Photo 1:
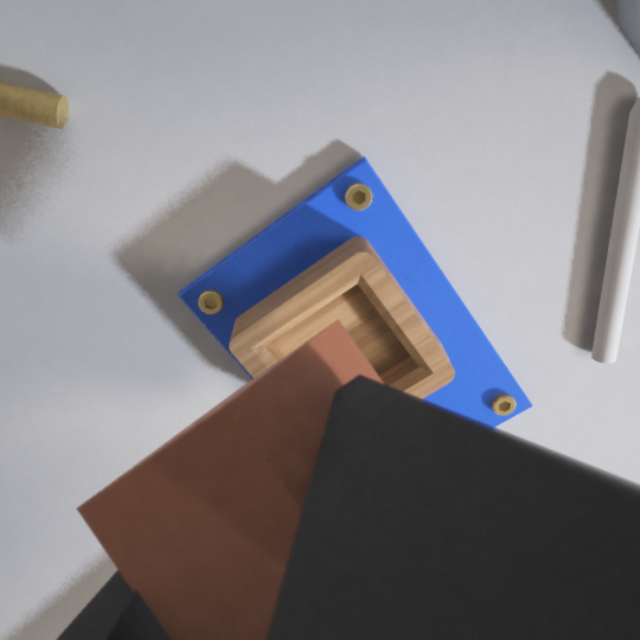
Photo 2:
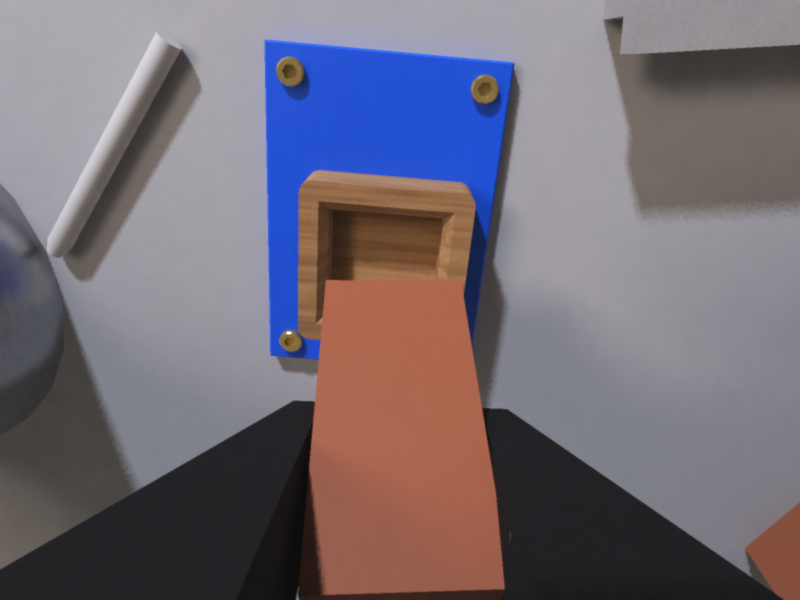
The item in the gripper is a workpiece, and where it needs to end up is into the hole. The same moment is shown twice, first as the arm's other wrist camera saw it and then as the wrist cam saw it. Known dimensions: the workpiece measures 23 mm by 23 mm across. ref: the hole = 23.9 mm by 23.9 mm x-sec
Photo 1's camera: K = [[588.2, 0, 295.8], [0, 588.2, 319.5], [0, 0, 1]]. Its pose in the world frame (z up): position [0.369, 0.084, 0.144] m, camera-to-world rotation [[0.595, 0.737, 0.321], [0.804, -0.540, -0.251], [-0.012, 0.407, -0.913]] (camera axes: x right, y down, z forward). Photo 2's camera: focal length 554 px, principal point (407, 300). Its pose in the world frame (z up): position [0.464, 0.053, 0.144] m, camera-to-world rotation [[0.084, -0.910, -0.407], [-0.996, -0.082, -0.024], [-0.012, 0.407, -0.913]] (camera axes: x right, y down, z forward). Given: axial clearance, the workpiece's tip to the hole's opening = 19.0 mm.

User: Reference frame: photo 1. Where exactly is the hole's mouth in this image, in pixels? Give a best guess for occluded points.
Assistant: (342, 360)
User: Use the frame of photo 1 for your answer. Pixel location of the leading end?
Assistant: (325, 405)
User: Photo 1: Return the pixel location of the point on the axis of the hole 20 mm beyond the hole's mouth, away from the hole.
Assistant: (349, 412)
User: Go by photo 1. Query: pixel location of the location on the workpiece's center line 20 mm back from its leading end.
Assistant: (293, 445)
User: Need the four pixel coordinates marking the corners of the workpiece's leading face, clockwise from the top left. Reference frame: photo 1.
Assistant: (242, 386), (338, 318), (414, 426), (312, 486)
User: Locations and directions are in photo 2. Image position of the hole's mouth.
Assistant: (382, 270)
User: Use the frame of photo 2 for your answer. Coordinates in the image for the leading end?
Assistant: (392, 325)
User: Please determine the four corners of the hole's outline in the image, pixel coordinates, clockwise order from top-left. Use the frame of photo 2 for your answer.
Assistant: (327, 211), (444, 221), (432, 325), (325, 316)
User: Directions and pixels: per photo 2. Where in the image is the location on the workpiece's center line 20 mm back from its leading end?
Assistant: (395, 418)
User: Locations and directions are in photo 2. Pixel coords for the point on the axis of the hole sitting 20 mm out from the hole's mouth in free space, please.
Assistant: (376, 310)
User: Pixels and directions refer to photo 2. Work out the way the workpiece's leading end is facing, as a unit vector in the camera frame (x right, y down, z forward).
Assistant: [-0.04, -0.70, 0.71]
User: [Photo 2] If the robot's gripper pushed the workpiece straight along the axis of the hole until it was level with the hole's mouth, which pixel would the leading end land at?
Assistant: (395, 286)
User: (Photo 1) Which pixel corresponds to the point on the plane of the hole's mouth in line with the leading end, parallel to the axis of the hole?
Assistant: (322, 356)
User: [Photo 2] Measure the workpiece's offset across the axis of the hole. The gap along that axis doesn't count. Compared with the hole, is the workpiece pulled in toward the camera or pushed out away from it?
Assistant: Pushed out
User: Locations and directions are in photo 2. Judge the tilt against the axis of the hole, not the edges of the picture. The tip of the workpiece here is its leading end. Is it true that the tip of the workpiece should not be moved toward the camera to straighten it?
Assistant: Yes
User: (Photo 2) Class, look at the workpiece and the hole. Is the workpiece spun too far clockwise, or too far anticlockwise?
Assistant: anticlockwise
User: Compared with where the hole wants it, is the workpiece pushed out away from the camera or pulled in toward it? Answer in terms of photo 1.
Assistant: Pulled in
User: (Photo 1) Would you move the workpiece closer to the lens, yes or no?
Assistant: No
